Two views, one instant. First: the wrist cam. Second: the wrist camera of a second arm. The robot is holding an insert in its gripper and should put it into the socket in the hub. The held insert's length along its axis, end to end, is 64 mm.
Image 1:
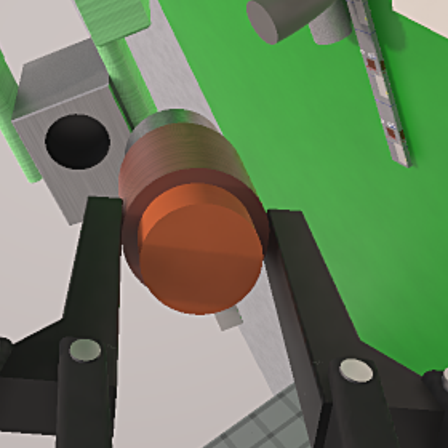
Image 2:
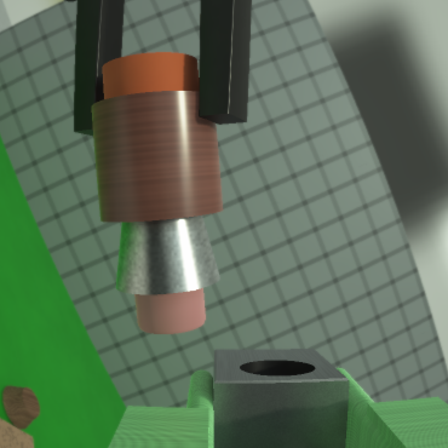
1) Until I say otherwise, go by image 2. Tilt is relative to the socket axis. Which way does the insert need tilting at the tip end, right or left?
Left

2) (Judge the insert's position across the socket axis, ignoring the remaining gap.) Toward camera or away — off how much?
3.8 mm away from the camera.

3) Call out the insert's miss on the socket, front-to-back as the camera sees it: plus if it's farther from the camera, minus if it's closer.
+3.8 mm

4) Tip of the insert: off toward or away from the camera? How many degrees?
Away, 10°

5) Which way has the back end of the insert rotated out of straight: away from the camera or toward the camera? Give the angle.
Toward the camera, 10°

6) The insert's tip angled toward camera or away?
away

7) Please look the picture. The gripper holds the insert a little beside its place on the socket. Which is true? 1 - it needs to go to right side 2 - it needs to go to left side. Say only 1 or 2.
1

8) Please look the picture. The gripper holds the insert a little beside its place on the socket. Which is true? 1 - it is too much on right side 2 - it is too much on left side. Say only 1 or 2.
2

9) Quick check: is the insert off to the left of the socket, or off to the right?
It's off to the left.
